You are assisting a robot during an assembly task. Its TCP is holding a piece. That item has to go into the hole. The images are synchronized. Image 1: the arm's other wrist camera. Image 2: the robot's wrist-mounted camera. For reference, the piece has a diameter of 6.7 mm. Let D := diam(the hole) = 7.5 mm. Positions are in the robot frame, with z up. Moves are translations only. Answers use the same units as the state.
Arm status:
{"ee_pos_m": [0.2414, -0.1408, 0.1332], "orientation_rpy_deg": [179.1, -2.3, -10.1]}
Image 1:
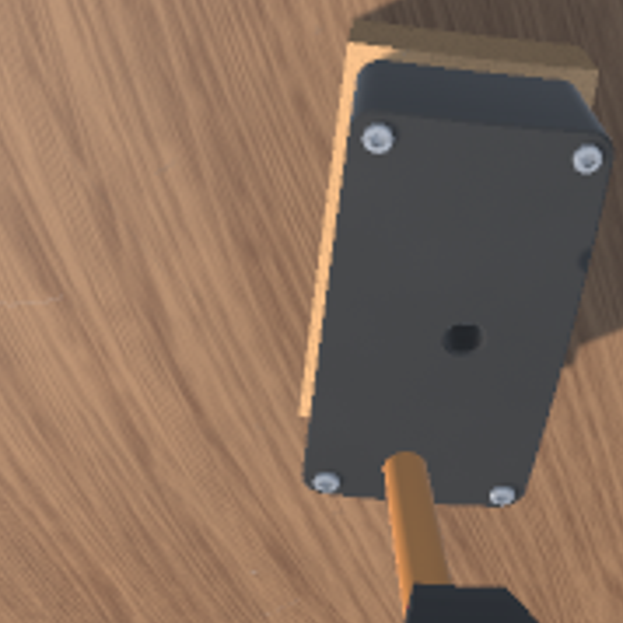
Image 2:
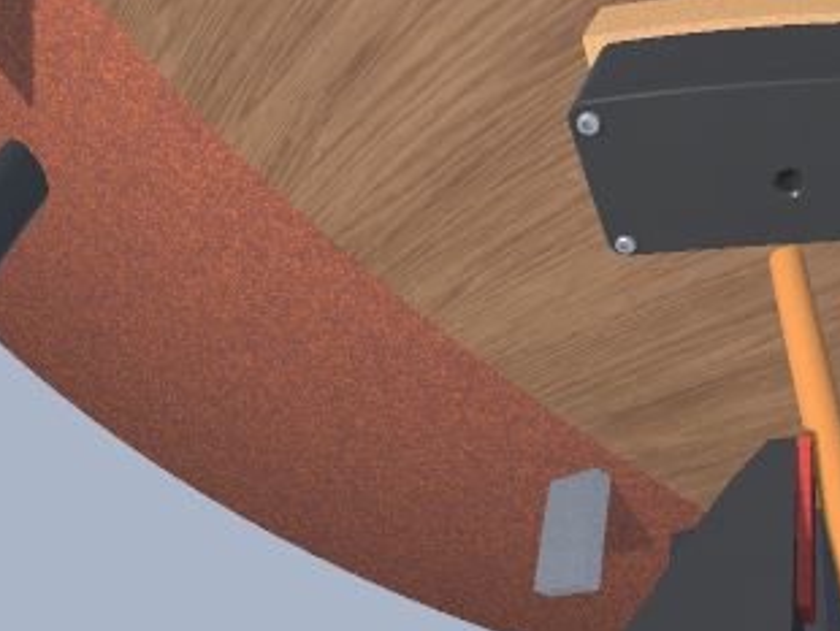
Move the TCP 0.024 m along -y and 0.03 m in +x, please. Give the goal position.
[0.2714, -0.1648, 0.1332]
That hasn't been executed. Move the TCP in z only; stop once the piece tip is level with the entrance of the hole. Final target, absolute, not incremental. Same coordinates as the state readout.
[0.2414, -0.1408, 0.0935]
